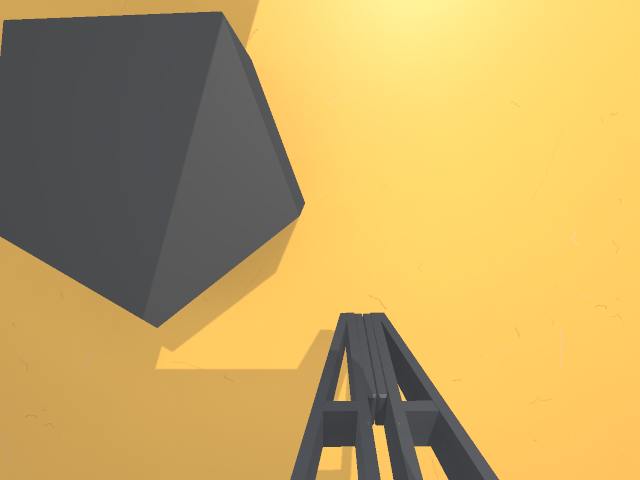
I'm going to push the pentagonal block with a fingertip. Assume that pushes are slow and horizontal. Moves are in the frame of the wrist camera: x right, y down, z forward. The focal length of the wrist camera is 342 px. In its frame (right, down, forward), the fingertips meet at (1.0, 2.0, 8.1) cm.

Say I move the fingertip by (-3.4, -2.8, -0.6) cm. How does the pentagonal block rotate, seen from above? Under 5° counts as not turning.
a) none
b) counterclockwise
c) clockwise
a

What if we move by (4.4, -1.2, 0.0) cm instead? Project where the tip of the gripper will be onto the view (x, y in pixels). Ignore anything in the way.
(544, 277)
